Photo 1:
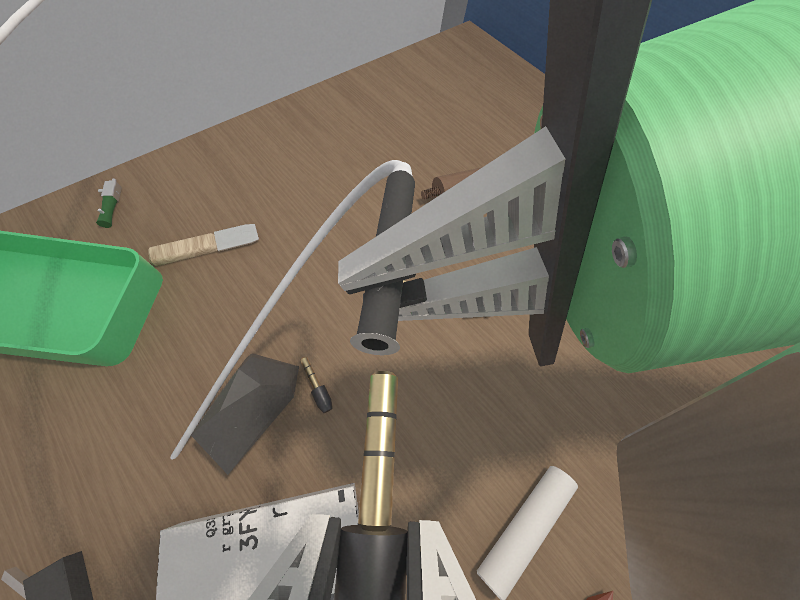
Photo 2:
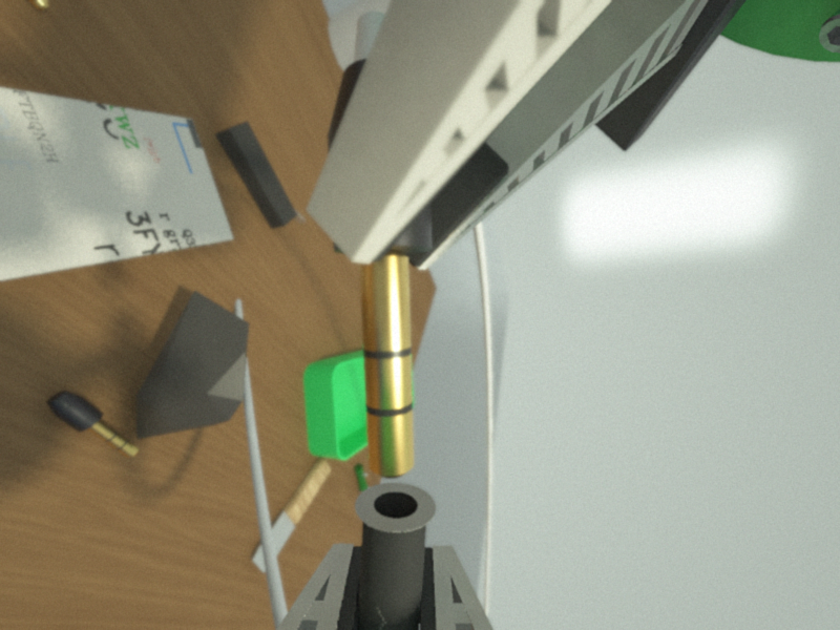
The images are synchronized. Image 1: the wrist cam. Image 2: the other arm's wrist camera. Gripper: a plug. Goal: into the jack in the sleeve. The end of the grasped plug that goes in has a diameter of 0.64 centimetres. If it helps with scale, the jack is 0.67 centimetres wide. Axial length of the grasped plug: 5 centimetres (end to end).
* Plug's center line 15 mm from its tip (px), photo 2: (387, 365)

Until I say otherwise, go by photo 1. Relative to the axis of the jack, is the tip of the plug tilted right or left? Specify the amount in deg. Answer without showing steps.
4.1° left

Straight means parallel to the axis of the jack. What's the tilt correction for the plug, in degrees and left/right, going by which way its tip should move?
4.1° right
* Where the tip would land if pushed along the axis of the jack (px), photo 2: (389, 517)
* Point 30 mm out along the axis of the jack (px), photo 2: (407, 305)

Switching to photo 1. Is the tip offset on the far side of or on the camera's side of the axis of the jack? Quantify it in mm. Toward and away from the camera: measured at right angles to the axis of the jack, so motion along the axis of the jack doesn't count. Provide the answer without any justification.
0.6 mm to the camera's side

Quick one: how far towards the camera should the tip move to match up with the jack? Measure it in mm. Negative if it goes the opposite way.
-0.6
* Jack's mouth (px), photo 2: (395, 504)
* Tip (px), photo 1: (384, 373)
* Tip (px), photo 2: (391, 469)

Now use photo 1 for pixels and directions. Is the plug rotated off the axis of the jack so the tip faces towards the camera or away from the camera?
Towards

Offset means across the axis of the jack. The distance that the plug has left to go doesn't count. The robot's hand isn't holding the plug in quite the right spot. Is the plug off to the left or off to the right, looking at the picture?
It's off to the right.

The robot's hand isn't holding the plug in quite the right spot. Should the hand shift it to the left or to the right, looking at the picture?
It should shift it to the left.
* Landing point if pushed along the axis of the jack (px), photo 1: (388, 345)
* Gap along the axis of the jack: 7.1 mm
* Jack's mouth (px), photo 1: (374, 344)
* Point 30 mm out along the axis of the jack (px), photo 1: (352, 483)

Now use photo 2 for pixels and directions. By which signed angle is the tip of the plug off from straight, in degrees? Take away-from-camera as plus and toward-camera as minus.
+2.0°
